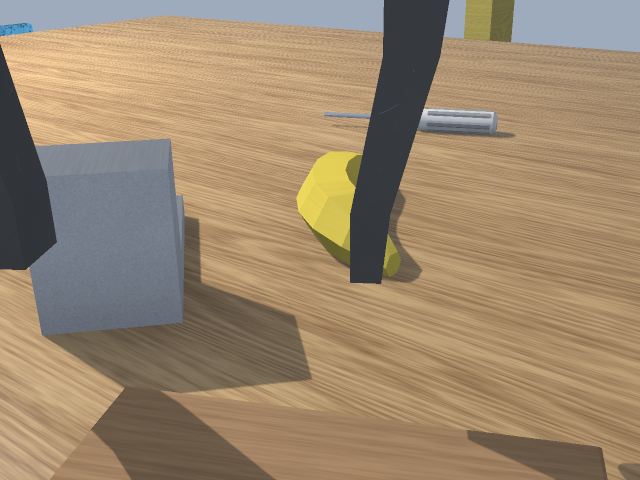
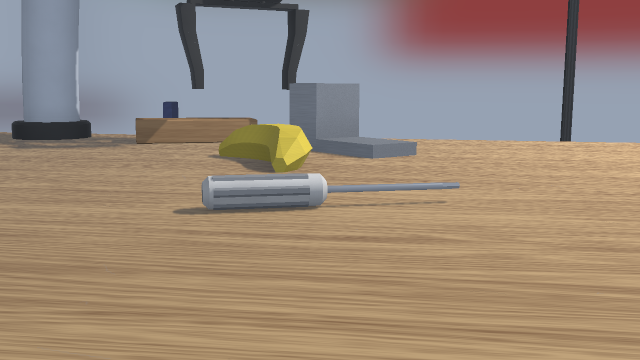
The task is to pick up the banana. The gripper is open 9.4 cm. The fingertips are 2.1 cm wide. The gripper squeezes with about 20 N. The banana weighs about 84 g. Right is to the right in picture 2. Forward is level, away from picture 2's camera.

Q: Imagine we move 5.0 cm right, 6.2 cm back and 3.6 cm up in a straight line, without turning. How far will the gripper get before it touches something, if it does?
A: All the way
